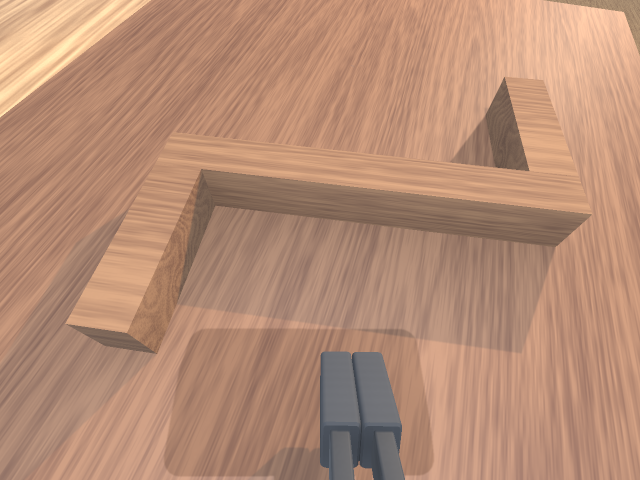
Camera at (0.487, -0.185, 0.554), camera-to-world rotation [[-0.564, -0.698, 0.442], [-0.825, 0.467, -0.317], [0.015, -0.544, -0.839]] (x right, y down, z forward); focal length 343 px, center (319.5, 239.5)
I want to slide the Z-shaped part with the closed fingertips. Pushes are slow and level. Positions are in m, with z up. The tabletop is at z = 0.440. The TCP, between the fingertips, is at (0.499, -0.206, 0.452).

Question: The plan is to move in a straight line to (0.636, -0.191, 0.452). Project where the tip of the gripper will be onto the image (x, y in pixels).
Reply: (139, 124)

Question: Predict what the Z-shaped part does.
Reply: It slides, and turns clockwise by about 25° (seen from above).

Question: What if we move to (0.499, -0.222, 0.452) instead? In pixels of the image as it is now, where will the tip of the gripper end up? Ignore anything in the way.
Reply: (394, 337)

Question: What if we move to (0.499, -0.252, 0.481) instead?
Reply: (504, 238)

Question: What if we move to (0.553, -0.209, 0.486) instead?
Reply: (252, 166)

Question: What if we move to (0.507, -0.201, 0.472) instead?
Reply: (324, 337)

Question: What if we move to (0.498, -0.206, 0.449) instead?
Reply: (353, 377)

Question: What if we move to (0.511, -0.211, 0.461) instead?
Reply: (342, 315)
